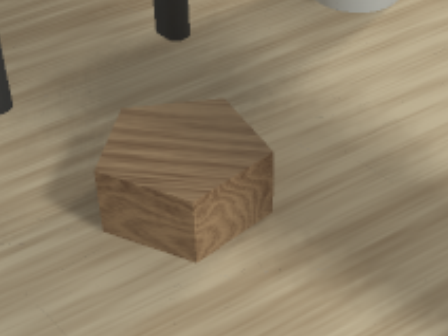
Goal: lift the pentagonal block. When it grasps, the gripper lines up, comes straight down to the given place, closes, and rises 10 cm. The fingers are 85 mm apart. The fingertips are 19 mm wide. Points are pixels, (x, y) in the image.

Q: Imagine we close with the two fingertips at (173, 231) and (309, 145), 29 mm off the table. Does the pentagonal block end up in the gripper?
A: No
